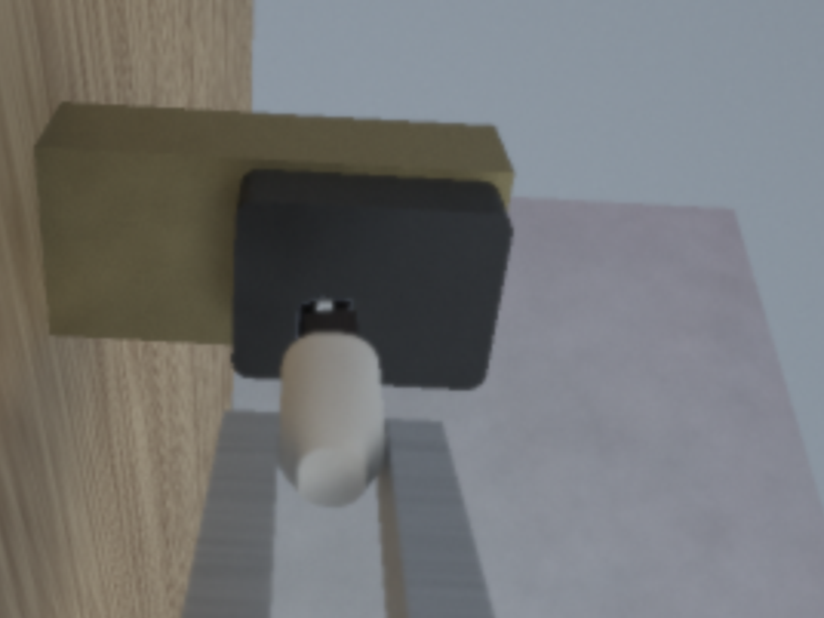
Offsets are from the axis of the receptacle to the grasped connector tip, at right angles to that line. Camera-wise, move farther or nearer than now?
Farther
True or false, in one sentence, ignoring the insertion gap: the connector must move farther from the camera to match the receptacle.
True, it must move farther from the camera.
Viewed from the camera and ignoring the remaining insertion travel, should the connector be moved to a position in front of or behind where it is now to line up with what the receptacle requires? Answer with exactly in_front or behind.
behind
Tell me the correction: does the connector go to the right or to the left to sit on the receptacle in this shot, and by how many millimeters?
To the left, 0.7 millimeters
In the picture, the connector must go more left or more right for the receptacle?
More left
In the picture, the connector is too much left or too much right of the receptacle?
Too much right
